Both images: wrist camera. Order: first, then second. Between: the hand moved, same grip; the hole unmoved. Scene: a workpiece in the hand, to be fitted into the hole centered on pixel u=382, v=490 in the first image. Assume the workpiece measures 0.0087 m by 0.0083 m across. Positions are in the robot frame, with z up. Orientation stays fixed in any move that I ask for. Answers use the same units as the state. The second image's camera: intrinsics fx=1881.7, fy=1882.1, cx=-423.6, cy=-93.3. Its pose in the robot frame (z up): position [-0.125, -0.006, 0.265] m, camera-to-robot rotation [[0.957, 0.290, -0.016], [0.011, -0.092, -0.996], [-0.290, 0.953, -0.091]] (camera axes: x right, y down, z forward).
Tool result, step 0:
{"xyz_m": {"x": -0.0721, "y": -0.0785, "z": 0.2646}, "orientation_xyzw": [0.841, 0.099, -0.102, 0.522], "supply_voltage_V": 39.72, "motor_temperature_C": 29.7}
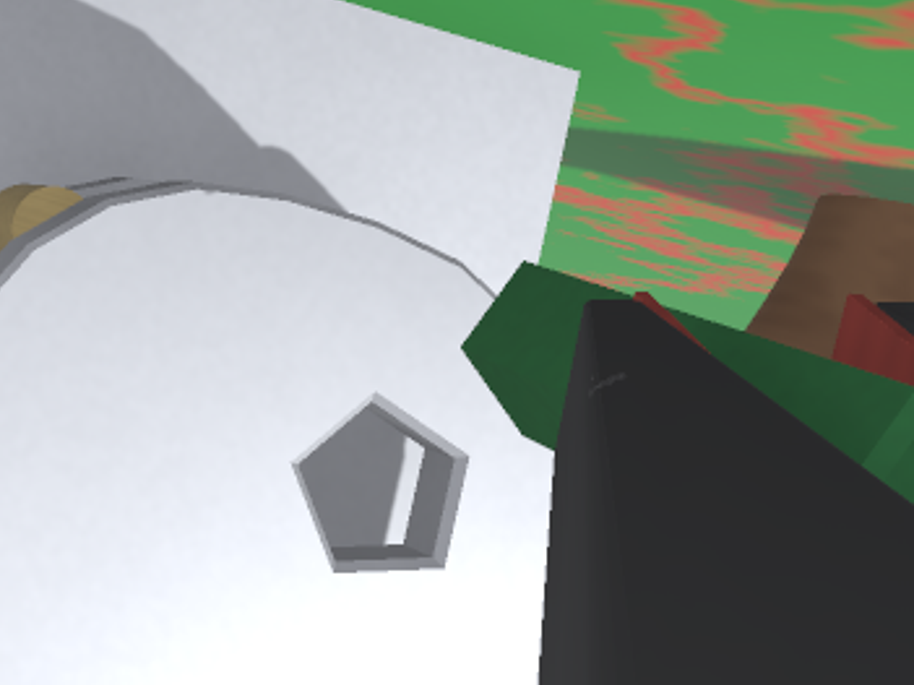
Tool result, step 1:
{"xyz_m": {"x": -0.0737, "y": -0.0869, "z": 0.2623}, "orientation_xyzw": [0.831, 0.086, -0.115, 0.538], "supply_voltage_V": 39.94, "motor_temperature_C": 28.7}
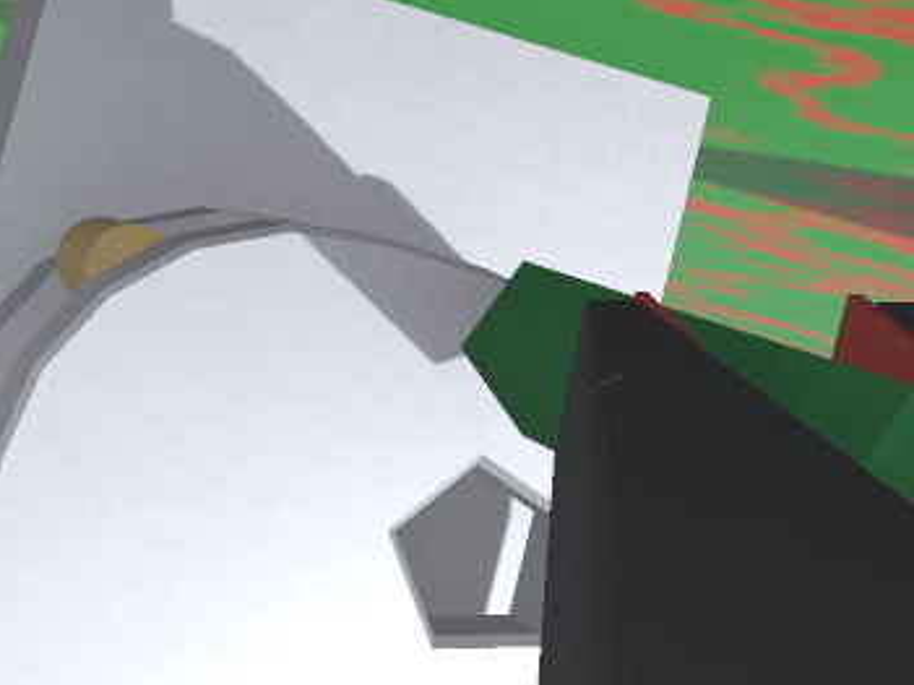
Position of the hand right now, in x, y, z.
{"x": -0.0737, "y": -0.0869, "z": 0.2623}
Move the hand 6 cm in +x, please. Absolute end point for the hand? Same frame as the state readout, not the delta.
{"x": -0.0137, "y": -0.0869, "z": 0.2623}
